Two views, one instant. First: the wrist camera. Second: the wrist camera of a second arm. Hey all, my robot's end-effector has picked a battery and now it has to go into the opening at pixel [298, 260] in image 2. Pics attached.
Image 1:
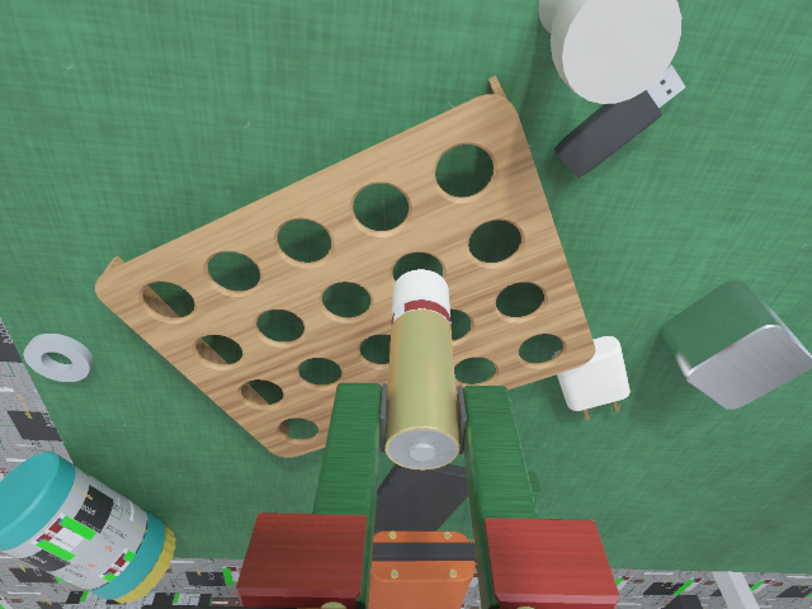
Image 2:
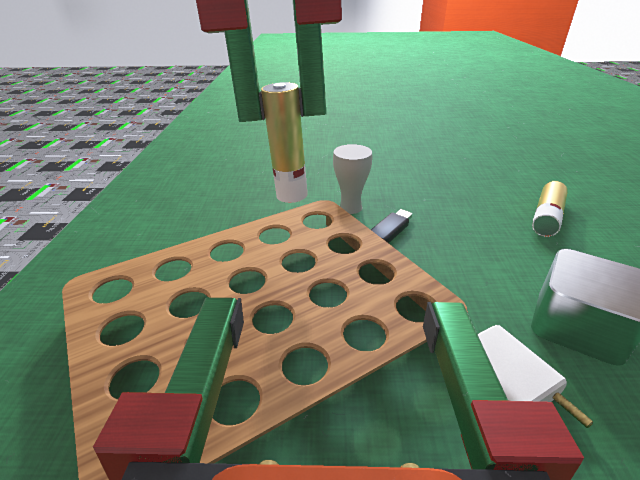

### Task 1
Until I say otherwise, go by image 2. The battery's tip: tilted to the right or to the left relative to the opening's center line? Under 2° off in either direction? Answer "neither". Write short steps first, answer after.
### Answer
Tip at [292, 195]
50 mm back along its center line: [283, 121]
If it were straight, that would be at [287, 121]
The difference has a component of 3.8 px to the left
At about 1.68 px/mm, that's 3.8 / 1.68 = 2.3 mm
Its back end leans asin(2.3 / 50) = 3° that way, so its tip points to the right
So: Right

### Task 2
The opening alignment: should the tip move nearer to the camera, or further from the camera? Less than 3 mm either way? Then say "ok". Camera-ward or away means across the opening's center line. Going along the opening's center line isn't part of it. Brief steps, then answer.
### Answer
Image 2: tip at [292, 195], opening at [298, 260]
Image 1: tip at [420, 291], opening at [418, 275]
Let g be the gap along the axis, d the offset away from image 2's camera, and s the offset to the right in image 2
s ≈ -1.5 mm
In image 2 it looks 44.0 mm out along the axis: 0.79 g + 0.62 d = 44.0
In image 1 it looks 6.1 mm out along the axis: 0.6 g - 0.79 d + 0.08 s = 6.1
Solving: g = 38.8 mm, d = 21.6 mm
So: Nearer

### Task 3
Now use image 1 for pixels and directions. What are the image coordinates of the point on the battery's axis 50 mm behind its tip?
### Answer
[421, 394]

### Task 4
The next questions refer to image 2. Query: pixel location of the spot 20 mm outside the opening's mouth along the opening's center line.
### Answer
[297, 236]

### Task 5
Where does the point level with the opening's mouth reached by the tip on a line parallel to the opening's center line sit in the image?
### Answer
[295, 242]

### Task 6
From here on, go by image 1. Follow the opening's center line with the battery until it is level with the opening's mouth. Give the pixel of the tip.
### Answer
[416, 235]

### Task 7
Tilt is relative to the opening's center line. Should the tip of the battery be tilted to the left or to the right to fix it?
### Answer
The tip should be tilted to the left.

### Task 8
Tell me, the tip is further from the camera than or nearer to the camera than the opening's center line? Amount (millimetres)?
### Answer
Nearer, 21.8 mm

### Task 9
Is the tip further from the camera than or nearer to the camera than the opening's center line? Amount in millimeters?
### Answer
Nearer, 21.8 mm
